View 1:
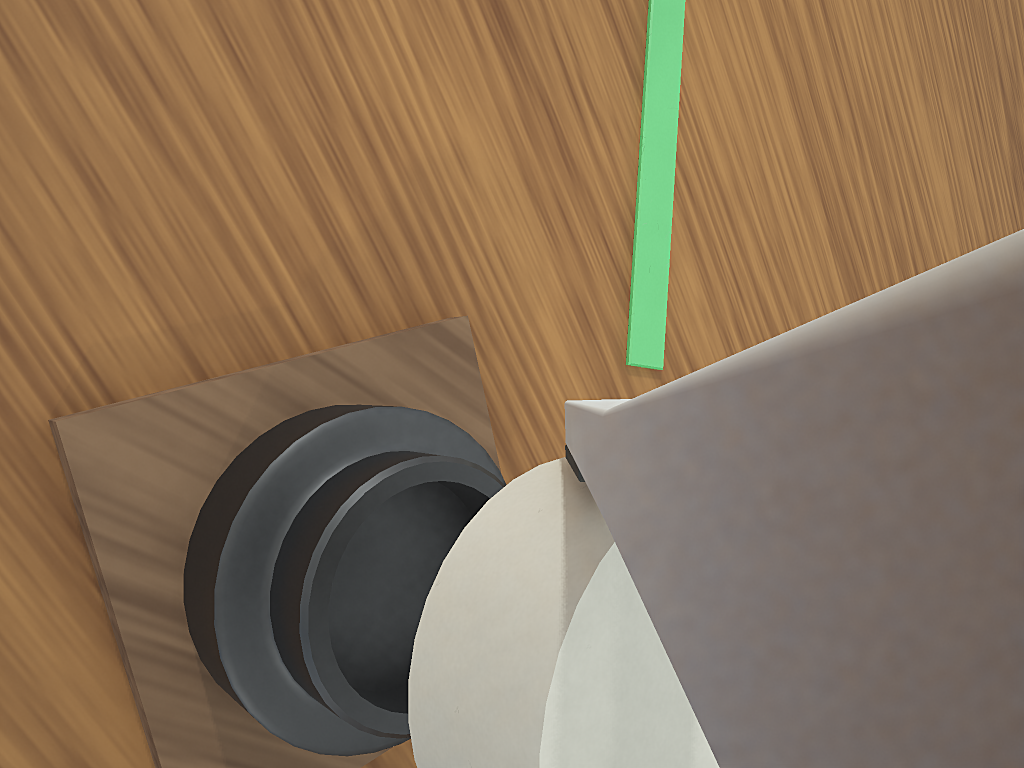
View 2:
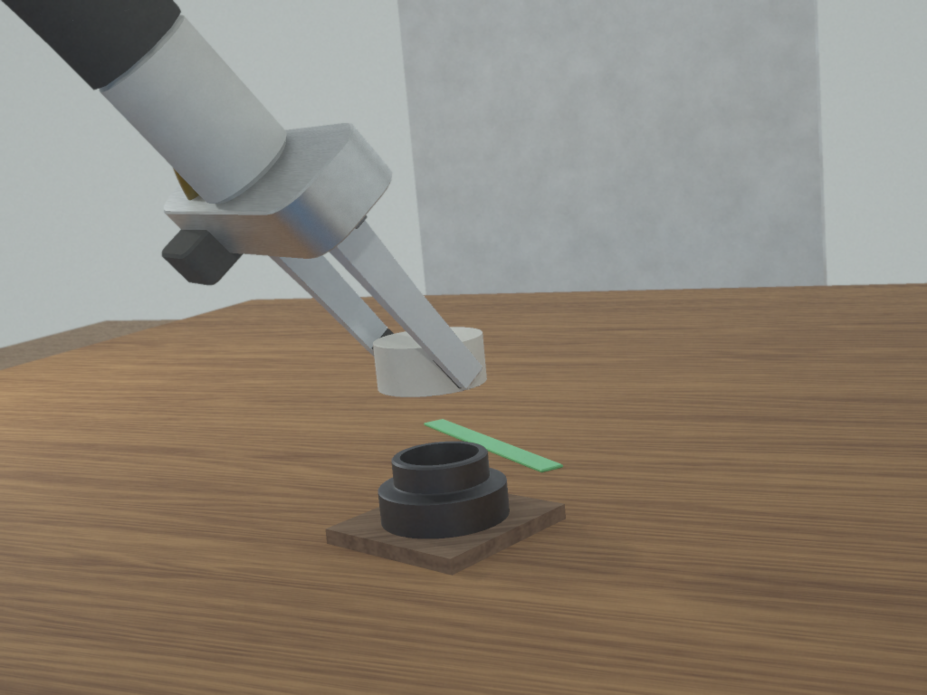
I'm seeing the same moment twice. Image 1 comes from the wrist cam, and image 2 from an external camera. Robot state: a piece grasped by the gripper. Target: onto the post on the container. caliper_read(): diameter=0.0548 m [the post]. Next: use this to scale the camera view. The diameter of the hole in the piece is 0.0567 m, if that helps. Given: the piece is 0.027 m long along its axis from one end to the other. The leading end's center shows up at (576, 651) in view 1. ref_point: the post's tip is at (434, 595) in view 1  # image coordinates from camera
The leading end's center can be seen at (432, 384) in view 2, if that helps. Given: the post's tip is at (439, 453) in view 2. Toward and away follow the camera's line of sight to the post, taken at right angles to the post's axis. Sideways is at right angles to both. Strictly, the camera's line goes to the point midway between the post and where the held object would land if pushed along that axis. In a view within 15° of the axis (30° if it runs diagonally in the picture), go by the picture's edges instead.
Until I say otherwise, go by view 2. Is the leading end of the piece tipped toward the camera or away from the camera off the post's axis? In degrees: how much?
0°

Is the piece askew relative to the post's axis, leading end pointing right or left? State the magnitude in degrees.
0°
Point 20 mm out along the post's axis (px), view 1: (496, 619)
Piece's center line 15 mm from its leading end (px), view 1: (649, 679)
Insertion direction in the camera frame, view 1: [-0.63, 0.00, 0.78]
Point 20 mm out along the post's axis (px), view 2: (436, 419)
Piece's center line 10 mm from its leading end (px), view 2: (430, 366)
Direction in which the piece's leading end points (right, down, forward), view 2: [0.09, 0.98, 0.18]
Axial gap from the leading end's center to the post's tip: 40.4 mm
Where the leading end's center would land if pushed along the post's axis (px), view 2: (439, 453)
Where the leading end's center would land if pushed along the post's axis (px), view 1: (434, 595)
